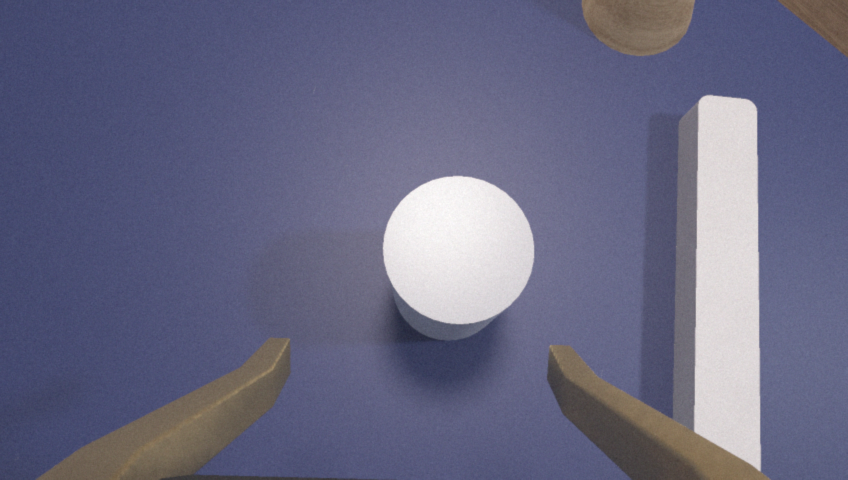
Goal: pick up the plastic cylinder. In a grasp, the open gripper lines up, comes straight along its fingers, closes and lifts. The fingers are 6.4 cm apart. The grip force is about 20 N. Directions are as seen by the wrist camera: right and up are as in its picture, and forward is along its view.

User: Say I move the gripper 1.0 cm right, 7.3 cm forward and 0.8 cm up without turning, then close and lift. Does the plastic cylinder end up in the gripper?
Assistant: Yes

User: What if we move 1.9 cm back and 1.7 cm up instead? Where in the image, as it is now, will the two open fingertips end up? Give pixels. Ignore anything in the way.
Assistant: (271, 297) and (565, 304)

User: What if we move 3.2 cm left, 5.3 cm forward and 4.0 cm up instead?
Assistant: (229, 205) and (421, 210)

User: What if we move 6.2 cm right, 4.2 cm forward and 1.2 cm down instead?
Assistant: (513, 369) and (716, 374)

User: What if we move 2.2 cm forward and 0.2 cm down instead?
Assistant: (307, 348) and (532, 354)

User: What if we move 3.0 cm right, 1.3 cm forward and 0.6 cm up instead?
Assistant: (411, 326) and (648, 332)

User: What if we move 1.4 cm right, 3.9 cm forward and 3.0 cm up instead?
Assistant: (361, 236) and (566, 241)

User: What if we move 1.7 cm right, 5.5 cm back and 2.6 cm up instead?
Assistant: (320, 257) and (720, 268)
